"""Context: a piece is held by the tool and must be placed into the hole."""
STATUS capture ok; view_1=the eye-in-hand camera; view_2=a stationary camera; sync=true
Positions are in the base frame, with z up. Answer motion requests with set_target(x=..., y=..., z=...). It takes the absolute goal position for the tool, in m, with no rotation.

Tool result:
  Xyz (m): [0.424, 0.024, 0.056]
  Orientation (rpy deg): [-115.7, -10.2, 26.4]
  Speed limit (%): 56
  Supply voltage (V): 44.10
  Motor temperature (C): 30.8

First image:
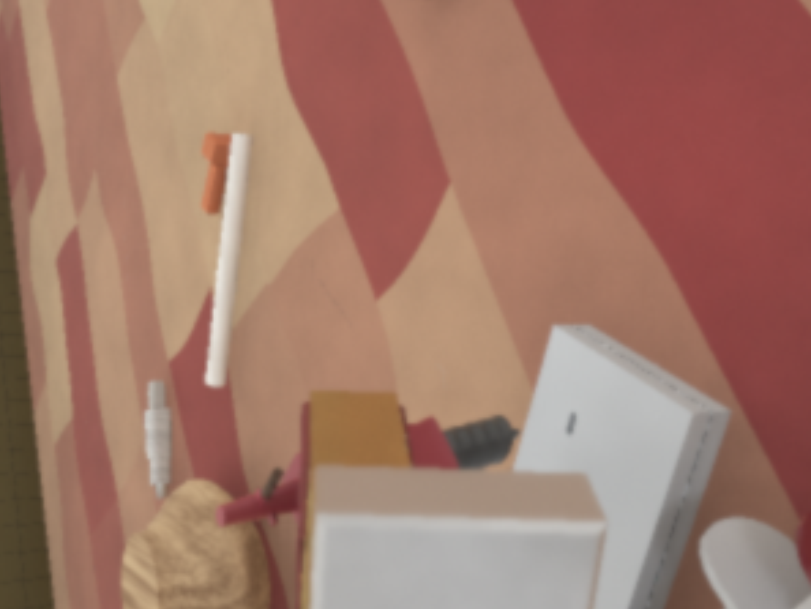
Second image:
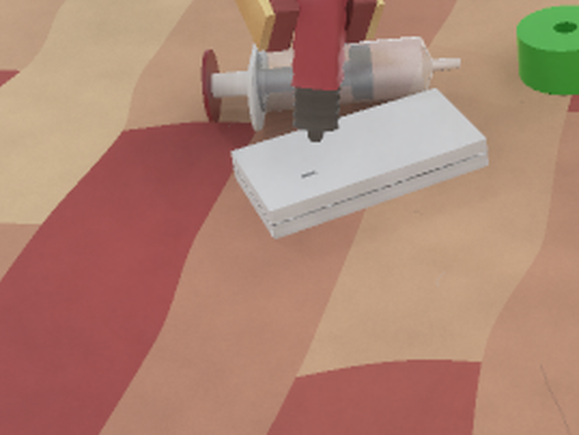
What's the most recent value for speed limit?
56%
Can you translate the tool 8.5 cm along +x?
set_target(x=0.509, y=0.024, z=0.056)
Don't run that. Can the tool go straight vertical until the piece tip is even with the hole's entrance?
set_target(x=0.424, y=0.024, z=0.045)
